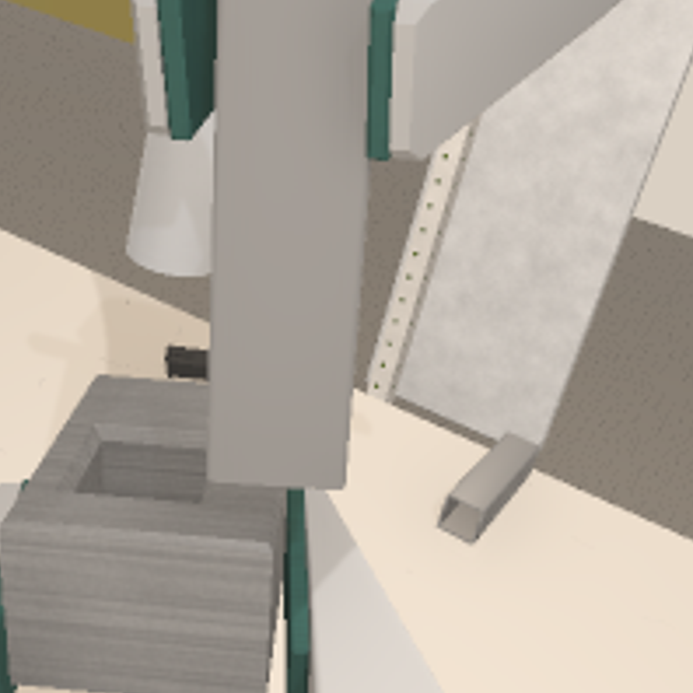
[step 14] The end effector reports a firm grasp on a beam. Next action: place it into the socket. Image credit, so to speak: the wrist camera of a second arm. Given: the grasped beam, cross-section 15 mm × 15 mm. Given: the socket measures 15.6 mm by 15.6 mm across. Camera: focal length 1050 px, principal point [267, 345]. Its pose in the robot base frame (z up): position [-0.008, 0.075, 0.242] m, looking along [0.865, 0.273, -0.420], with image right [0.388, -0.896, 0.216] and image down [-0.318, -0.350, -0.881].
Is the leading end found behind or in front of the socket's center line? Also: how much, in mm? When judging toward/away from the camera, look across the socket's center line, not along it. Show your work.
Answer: Leading end at [278, 454], socket at [147, 461]
Gap along the axis ≈ 8.4 mm
Pushed straight in, it lands at [275, 519]
Its miss has a component of 54.6 px toward the viewer
Scale that way ≈ 4.06 px/mm
Offset = 54.6 / 4.06 = 13.4 mm
Final answer: 13.4 mm in front

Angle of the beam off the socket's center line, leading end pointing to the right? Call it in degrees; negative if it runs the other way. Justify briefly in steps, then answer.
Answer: Leading end at [278, 454]
30 mm back along its center line: [292, 192]
If it were straight, that would be at [293, 192]
The difference has a component of 1.1 px to the left
At about 9.74 px/mm, that's 1.1 / 9.74 = 0.1 mm
Its back end leans asin(0.1 / 30) = 0° that way
Final answer: 0

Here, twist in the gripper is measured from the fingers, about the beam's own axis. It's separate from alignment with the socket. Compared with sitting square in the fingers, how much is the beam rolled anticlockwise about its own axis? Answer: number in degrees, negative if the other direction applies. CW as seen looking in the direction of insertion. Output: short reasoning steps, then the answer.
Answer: Across its leading end, its midline runs from [212, 449] to [345, 458]
Square in the fingers, that would run from [216, 443] to [343, 465]
So it's rolled about 13° anticlockwise
Final answer: 13

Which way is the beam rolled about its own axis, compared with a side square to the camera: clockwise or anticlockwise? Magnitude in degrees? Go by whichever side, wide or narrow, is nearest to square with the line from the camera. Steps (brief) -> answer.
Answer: Across its leading end, its midline runs from [212, 449] to [345, 458]
Square to the camera, that would run from [212, 450] to [345, 457]
So it's rolled about 2° clockwise
Final answer: 2 deg clockwise

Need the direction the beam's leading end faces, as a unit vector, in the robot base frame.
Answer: [0.00, -0.19, -0.98]

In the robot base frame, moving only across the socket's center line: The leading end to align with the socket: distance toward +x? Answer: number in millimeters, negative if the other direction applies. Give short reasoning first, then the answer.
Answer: Move to the right ≈ -15.6 mm, along [0.42, -0.89, 0.17]
Move away from the viewer ≈ 13.5 mm, along [0.91, 0.42, -0.08]
x: -15.6 × 0.42 + 13.5 × 0.91 = 5.7 mm
Final answer: 5.7

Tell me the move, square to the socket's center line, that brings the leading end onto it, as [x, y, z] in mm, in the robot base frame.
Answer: [5.6, 19.5, -3.7]

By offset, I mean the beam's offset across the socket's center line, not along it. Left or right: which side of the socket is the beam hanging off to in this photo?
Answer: right
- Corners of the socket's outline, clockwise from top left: [102, 429], [217, 439], [199, 497], [71, 485]
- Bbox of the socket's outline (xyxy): [71, 429, 217, 497]
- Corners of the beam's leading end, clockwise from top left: [220, 421], [345, 429], [345, 491], [204, 481]
